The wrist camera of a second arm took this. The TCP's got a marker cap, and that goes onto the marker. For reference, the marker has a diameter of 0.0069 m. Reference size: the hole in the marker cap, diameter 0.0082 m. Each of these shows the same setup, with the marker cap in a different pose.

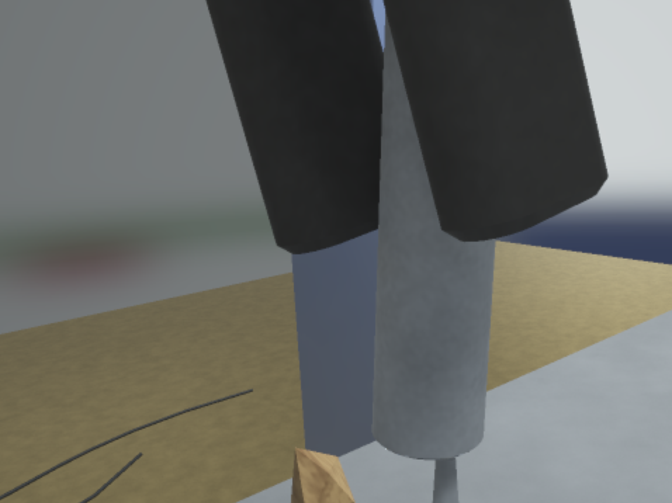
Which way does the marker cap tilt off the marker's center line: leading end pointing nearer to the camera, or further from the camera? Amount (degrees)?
16.7 degrees further
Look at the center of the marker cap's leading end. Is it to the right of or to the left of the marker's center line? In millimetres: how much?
1.8 mm left
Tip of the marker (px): (445, 458)

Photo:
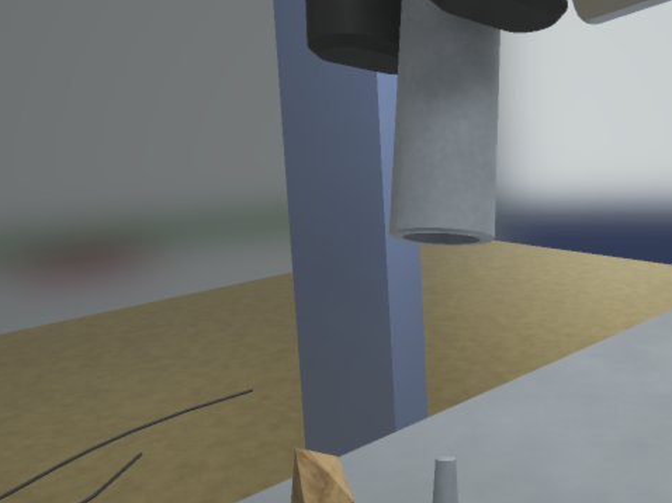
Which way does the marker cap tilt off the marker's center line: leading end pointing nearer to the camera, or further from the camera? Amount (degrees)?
3.4 degrees nearer
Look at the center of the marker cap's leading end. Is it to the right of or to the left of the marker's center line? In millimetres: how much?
0.4 mm left
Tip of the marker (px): (445, 458)

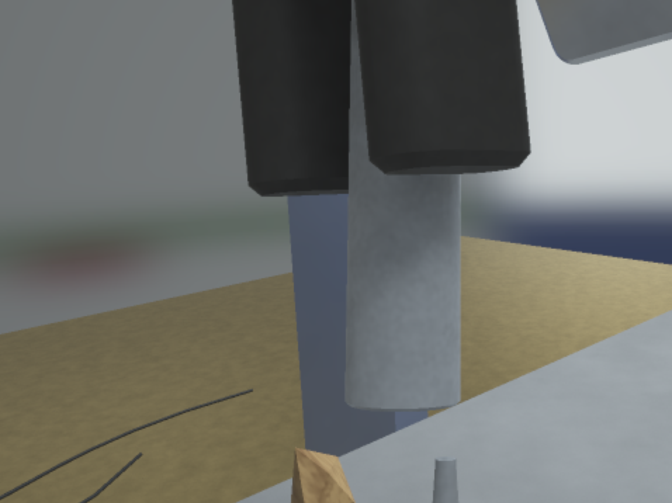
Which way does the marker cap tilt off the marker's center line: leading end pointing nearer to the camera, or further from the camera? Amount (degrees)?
0.0 degrees
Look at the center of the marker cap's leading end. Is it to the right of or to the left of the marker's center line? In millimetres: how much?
4.2 mm left
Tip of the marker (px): (445, 458)

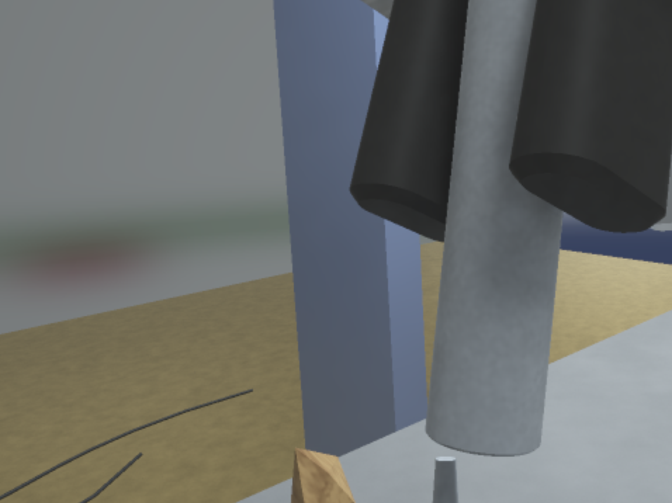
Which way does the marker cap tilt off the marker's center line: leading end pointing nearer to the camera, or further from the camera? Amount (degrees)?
5.0 degrees further
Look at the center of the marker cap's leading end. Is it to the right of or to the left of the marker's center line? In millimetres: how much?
3.6 mm right
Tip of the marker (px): (445, 458)

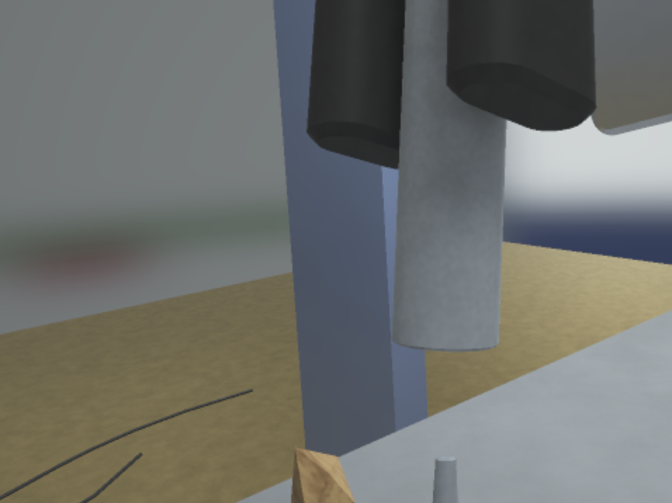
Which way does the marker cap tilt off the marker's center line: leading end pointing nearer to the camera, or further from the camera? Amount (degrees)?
4.7 degrees further
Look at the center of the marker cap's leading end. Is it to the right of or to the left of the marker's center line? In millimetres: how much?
0.1 mm left
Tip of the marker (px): (445, 458)

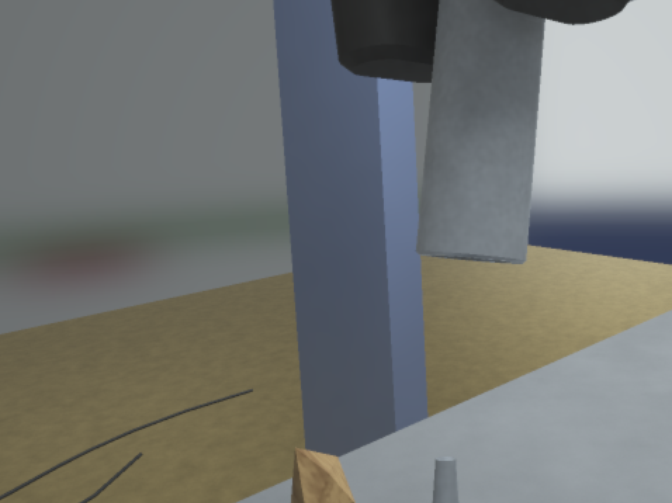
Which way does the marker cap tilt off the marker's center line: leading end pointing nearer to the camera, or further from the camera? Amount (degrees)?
1.1 degrees further
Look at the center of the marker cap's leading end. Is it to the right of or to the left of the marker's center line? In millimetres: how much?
2.5 mm right
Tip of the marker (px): (445, 458)

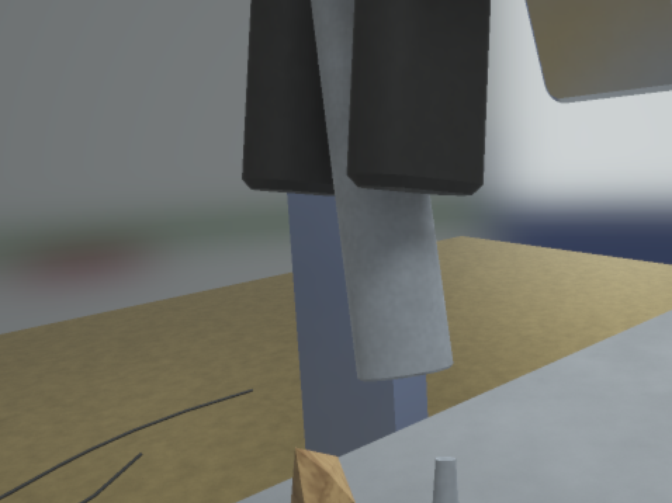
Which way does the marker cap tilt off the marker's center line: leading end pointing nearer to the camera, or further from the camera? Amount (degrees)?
0.0 degrees
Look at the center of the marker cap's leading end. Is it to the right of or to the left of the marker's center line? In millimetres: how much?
4.3 mm left
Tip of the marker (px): (445, 458)
